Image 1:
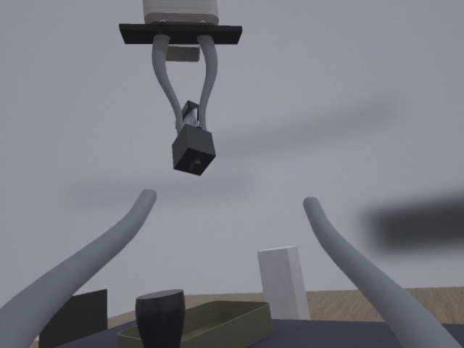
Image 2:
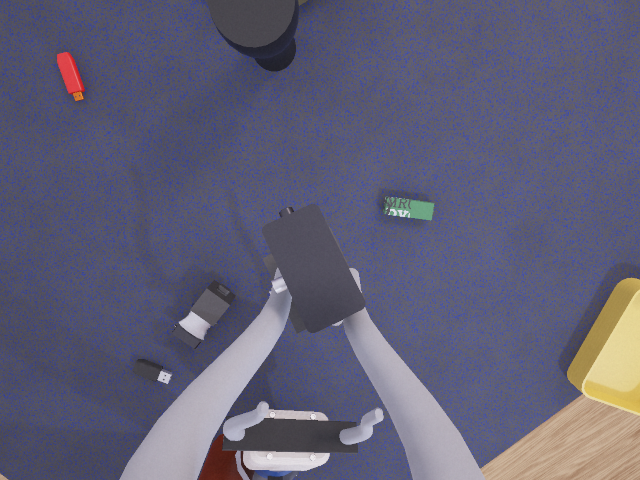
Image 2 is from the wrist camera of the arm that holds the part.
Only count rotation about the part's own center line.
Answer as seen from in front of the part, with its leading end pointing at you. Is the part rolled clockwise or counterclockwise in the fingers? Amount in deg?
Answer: 28.3 degrees clockwise
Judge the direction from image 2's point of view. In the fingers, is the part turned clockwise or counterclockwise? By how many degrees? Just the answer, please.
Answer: 28.3 degrees counterclockwise
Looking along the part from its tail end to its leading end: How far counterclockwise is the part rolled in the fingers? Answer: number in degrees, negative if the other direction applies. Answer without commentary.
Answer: +28.3
